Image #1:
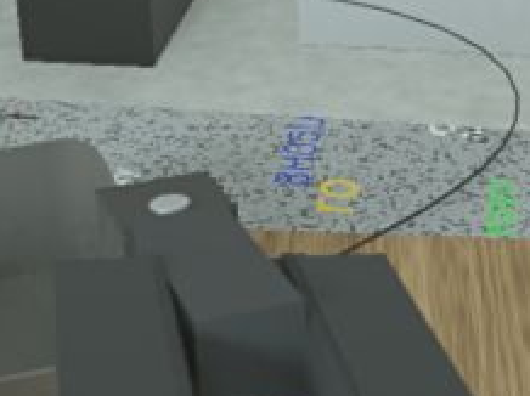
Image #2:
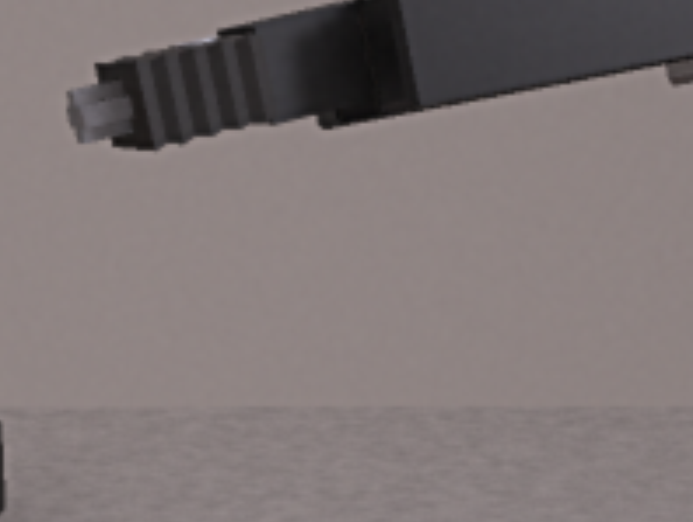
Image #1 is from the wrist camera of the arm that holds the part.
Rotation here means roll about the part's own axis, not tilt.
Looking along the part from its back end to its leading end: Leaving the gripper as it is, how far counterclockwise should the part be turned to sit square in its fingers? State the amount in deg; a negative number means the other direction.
-7.1
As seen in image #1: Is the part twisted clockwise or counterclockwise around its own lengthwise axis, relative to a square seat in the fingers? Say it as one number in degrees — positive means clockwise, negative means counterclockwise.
-7.1
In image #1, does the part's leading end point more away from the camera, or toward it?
Away
